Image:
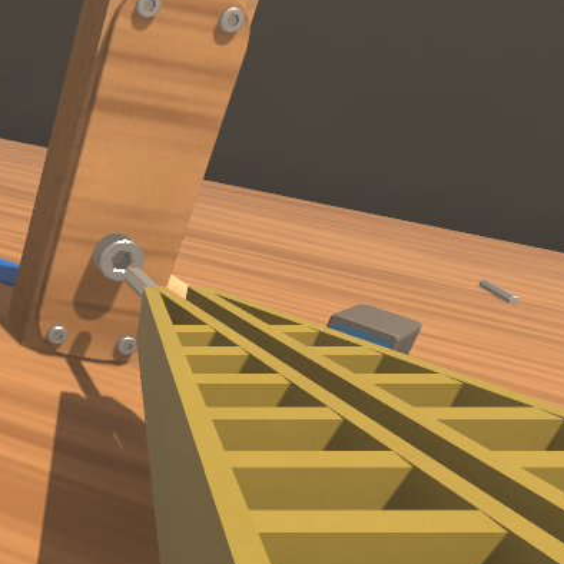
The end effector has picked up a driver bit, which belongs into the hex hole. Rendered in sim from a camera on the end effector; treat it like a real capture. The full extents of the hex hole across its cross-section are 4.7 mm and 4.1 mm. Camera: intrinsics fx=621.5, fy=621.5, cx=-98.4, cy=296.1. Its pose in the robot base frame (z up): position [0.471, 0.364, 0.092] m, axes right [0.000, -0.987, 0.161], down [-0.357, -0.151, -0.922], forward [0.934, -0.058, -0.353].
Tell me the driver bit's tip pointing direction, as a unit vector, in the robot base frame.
[1.00, 0.00, 0.00]
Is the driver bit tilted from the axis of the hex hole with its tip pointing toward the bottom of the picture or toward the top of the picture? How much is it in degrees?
0 deg
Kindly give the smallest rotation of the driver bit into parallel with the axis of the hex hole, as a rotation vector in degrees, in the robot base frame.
[0, 0, 0]
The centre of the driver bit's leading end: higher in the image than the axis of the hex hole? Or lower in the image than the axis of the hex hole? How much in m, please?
Lower, 0.002 m
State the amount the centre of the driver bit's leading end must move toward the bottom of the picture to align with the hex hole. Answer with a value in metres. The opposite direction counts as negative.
-0.002
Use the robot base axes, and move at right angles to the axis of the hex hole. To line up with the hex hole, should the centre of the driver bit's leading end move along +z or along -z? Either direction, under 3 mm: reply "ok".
ok
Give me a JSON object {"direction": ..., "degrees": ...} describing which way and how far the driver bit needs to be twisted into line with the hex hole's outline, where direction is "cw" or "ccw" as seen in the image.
{"direction": "cw", "degrees": 9}
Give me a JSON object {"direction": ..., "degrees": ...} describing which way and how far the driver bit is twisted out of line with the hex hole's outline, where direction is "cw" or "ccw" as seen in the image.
{"direction": "ccw", "degrees": 9}
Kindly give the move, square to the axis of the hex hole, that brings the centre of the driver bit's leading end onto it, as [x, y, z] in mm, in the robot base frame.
[0.0, 1.5, 1.9]
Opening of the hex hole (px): (122, 261)
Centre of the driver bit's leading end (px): (131, 275)
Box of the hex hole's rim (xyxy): [112, 252, 132, 270]
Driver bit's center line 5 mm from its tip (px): (139, 282)
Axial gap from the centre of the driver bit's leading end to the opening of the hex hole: 0.003 m
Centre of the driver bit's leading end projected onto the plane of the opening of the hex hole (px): (126, 270)
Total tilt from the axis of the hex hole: 0 deg
